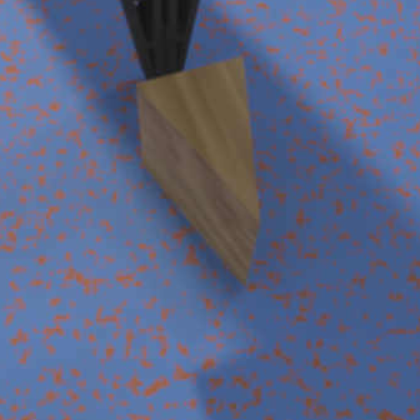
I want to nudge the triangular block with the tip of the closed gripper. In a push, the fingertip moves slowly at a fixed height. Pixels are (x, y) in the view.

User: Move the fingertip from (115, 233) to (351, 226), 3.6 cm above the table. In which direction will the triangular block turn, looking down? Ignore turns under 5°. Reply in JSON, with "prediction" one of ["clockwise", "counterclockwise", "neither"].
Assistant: {"prediction": "counterclockwise"}
